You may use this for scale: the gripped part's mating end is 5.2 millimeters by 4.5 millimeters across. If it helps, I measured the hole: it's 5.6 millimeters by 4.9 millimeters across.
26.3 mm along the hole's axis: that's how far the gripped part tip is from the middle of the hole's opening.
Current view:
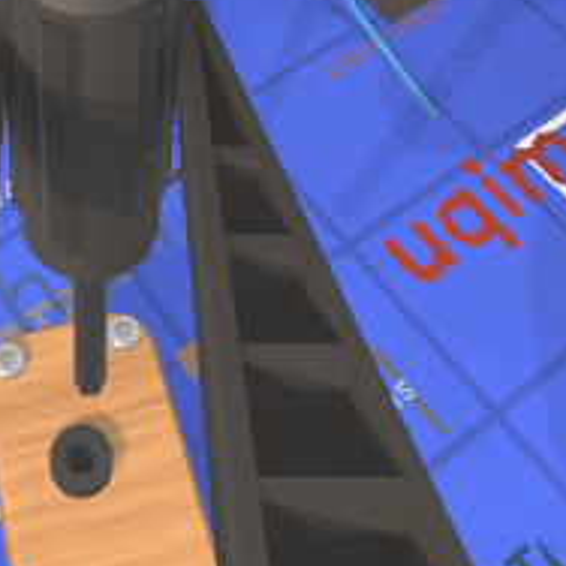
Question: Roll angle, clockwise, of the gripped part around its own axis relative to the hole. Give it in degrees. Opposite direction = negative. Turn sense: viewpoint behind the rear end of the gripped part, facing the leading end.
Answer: 14

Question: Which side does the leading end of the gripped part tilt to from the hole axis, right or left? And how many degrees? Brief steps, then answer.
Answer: Leading end at (90, 381)
50 mm back along its center line: (90, 206)
If it were straight, that would be at (90, 206)
The difference has a component of 0.0 px right
At about 7.26 px/mm, that's 0.0 / 7.26 = 0.0 mm
Its rear end leans asin(0.0 / 50) = 0° that way
Answer: 0°

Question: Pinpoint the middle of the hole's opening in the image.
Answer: (81, 456)

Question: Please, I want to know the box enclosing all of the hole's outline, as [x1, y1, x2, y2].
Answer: [66, 440, 96, 472]

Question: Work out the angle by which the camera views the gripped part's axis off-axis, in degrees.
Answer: 26°

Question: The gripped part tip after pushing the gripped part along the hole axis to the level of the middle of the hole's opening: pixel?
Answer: (90, 455)

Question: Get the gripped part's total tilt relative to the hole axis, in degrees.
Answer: 0°
